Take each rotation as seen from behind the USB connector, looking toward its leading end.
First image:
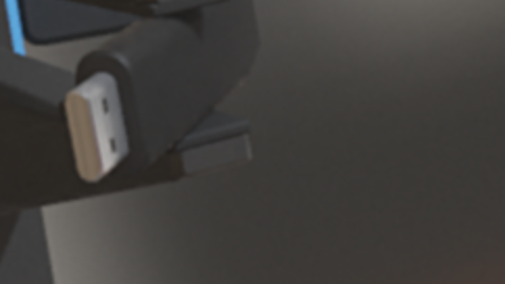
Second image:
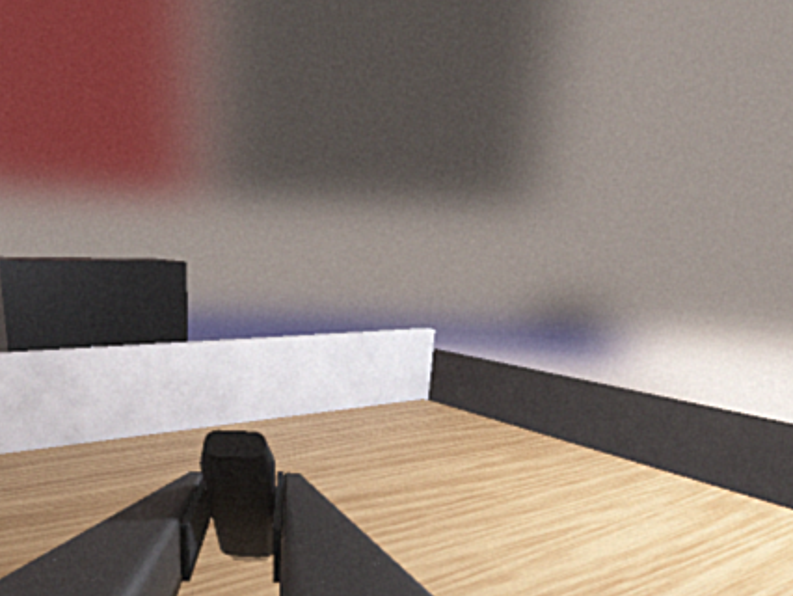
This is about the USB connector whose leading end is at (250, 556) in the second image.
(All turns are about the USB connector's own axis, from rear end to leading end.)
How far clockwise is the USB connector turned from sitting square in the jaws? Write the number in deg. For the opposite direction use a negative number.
+2
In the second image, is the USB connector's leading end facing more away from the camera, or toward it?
away
